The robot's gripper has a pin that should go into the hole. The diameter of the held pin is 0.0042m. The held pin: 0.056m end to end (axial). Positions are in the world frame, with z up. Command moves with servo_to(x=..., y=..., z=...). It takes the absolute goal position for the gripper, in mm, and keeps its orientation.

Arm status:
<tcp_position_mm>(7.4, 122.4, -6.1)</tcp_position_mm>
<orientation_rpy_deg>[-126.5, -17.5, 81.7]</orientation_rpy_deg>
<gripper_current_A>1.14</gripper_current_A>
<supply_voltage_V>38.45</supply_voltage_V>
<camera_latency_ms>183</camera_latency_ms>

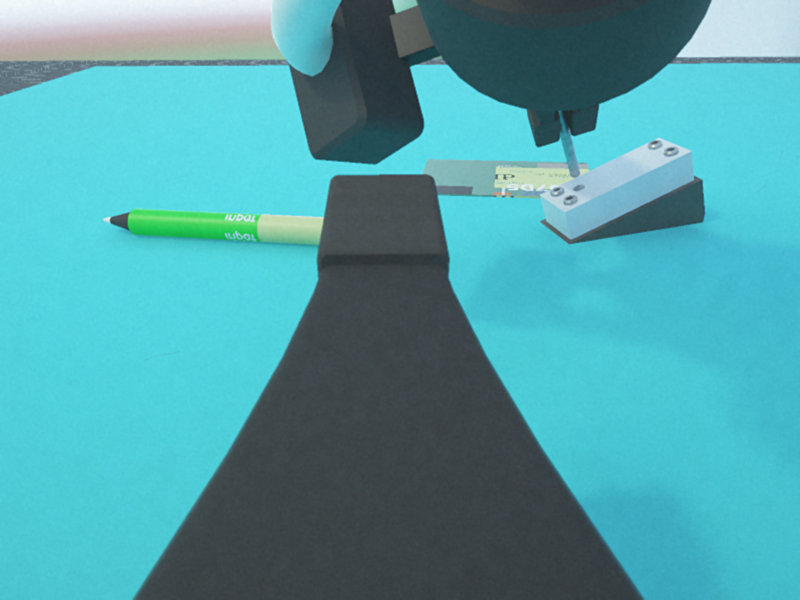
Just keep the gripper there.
servo_to(x=7.4, y=122.4, z=-6.1)
